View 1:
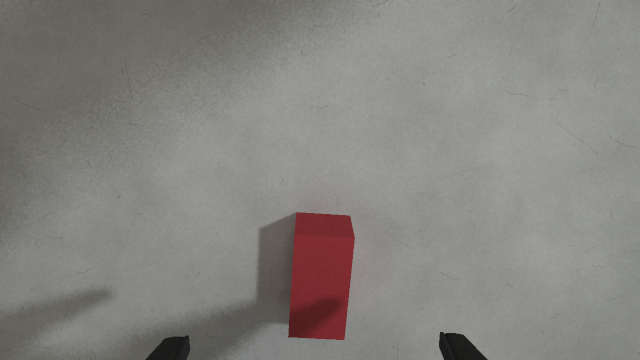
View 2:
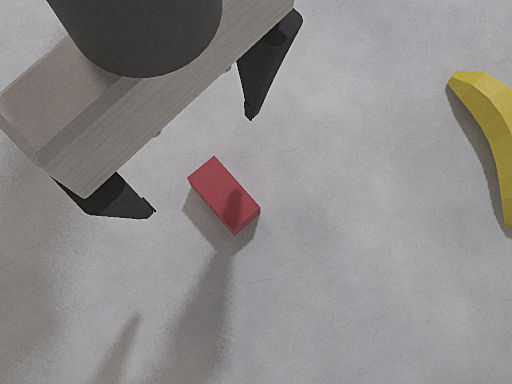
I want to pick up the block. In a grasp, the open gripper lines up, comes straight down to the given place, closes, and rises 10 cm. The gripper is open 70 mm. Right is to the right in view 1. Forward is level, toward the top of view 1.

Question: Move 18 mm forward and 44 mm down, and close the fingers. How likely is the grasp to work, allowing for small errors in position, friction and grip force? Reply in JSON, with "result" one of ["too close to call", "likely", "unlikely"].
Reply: {"result": "unlikely"}

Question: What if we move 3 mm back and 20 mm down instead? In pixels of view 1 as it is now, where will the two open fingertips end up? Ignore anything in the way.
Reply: (205, 310) and (422, 308)

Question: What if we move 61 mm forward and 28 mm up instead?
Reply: (125, 155) and (501, 152)

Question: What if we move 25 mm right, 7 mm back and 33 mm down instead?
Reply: (286, 298) and (484, 296)

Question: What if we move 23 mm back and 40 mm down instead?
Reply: (221, 327) and (407, 325)

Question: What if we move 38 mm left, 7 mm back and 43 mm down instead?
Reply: (116, 287) and (306, 285)

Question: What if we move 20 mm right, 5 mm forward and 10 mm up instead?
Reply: (255, 349) and (524, 346)

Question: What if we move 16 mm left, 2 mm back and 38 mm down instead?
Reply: (171, 279) and (367, 277)

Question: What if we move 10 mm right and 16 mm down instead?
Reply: (233, 309) and (455, 306)
